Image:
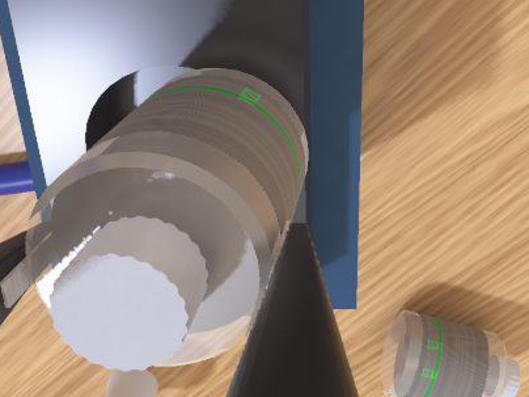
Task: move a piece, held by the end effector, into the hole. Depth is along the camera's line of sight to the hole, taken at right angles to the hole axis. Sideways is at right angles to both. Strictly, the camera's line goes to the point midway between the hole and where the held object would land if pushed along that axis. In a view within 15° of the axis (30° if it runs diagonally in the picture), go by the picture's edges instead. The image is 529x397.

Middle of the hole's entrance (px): (180, 153)
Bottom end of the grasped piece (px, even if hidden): (224, 148)
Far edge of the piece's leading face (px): (194, 209)
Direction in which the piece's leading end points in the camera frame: [0.01, -0.33, 0.94]
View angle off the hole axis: 32 degrees
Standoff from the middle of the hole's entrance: 5 mm
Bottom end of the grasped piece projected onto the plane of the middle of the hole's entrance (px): (227, 139)

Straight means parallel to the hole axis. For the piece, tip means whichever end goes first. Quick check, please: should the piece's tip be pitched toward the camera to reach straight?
Yes

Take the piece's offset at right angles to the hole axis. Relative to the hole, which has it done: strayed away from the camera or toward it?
toward

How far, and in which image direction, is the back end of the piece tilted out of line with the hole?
5° to the left

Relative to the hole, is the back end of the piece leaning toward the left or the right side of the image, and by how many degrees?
Toward the left side, 5 degrees
